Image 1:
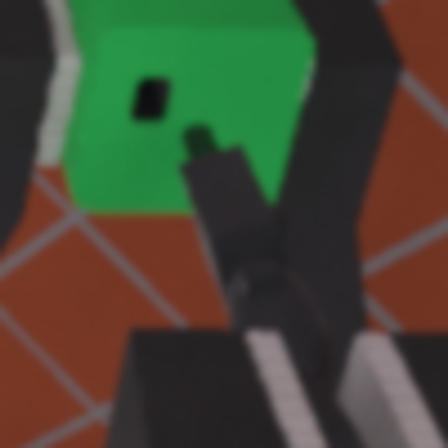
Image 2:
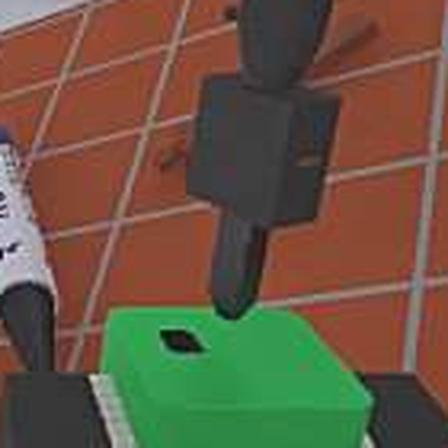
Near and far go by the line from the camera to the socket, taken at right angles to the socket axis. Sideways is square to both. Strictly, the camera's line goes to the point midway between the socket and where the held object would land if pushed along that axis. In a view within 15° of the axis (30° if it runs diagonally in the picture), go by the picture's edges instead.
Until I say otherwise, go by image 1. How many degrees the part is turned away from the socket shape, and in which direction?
24° counterclockwise
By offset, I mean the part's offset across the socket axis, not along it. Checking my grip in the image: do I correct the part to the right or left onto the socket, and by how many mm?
Left, 2.6 mm
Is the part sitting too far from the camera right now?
Yes
